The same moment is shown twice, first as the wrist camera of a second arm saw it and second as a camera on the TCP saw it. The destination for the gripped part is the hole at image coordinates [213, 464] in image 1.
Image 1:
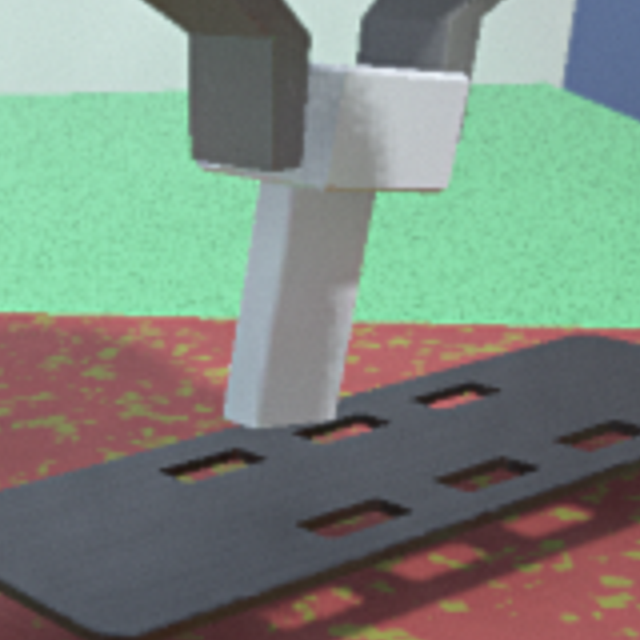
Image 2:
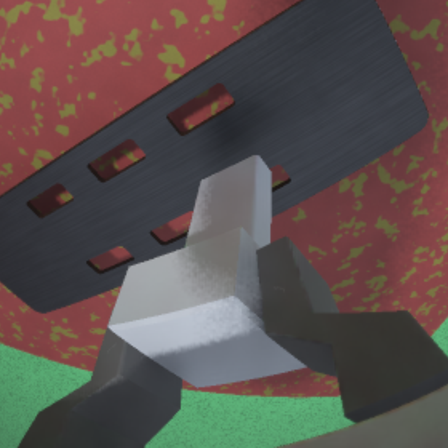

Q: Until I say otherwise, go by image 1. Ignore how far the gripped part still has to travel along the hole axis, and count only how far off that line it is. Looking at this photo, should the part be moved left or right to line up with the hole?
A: It should be moved left.
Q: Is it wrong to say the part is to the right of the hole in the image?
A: No
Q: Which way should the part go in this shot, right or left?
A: It should go left.
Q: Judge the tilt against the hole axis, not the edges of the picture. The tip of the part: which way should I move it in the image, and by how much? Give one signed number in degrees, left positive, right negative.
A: -5°
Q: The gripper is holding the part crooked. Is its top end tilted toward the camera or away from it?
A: away
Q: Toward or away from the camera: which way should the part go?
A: Away from the camera
